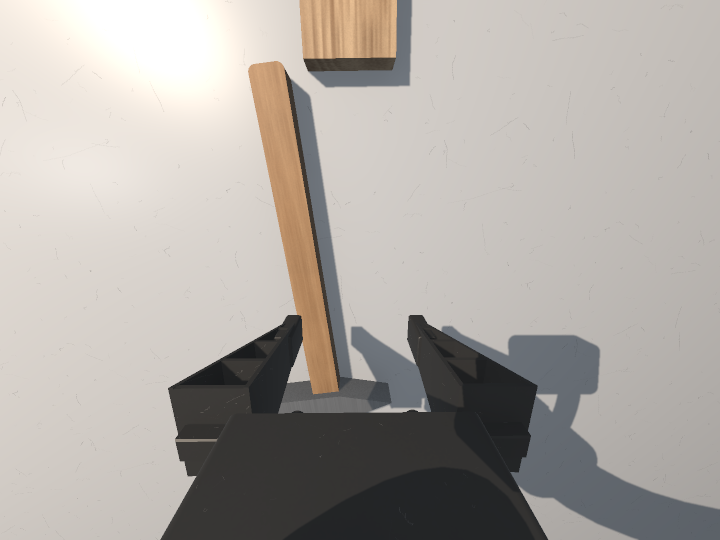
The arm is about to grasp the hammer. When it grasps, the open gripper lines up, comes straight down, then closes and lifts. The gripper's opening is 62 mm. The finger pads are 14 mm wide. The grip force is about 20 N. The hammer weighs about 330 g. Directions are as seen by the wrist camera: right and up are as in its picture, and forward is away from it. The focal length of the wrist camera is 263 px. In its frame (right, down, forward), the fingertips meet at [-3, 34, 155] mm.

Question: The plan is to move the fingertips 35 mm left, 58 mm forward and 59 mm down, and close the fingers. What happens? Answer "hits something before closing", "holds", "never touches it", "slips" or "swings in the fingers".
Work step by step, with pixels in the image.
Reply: Open fingertips: [275, 385] and [351, 384]
Their height above the table: 11 mm
Way in: a finger hits the hammer at [352, 403].
Answer: hits something before closing
